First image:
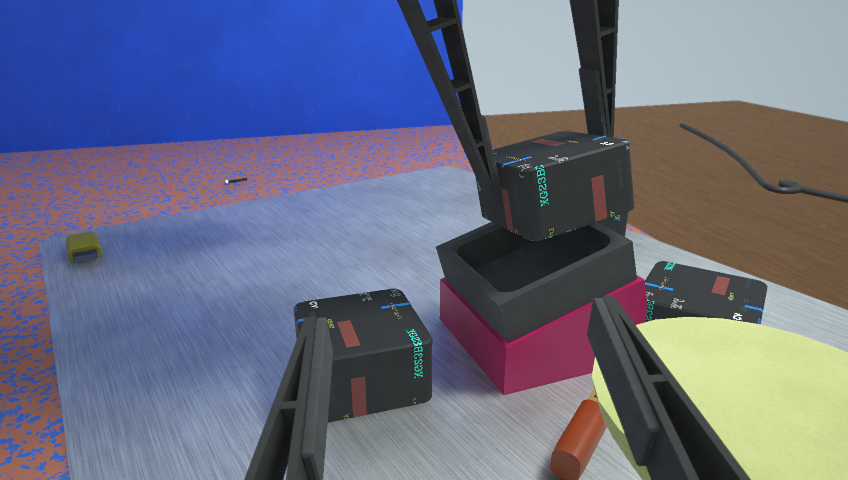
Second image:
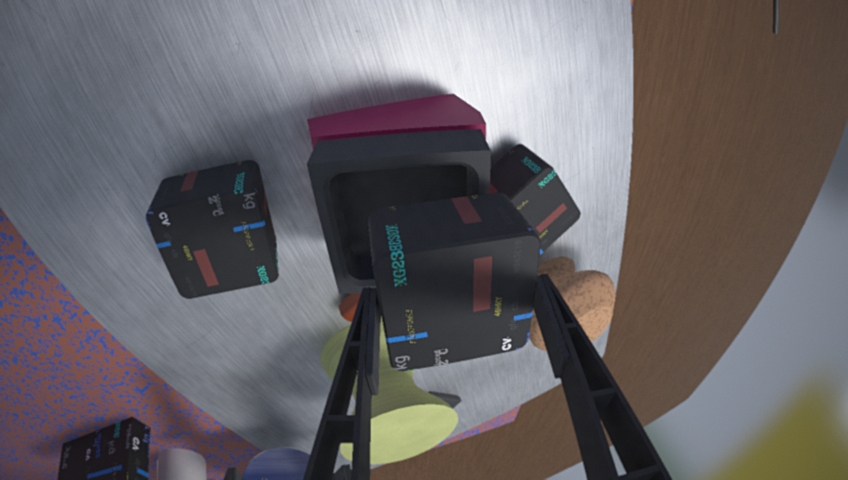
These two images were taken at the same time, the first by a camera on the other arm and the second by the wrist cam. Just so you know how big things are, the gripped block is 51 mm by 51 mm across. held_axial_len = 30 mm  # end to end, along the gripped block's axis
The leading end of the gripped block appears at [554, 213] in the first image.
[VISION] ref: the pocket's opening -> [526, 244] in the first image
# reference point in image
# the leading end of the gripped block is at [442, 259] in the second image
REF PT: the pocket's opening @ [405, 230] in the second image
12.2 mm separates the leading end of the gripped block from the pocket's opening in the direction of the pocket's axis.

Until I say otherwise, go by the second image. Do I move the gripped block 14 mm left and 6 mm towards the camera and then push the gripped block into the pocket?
Not yet. Swing the gripped block's rear end 7° left and 7° away from the camera, pivoting on its leading end. Then make that move, and guide it straight in.

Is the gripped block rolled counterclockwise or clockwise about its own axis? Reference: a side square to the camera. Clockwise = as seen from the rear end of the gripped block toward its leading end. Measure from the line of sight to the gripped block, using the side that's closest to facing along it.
Clockwise
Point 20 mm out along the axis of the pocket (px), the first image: [517, 205]
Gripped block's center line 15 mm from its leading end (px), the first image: [550, 181]
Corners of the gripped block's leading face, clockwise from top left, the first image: [481, 216], [570, 189], [636, 209], [534, 242]
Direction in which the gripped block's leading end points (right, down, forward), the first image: [0.19, 0.93, 0.32]
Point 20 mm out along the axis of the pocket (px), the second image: [405, 264]
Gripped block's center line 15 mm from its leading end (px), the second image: [451, 283]
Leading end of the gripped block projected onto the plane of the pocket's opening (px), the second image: [440, 239]
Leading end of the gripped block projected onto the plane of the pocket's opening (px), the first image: [558, 236]
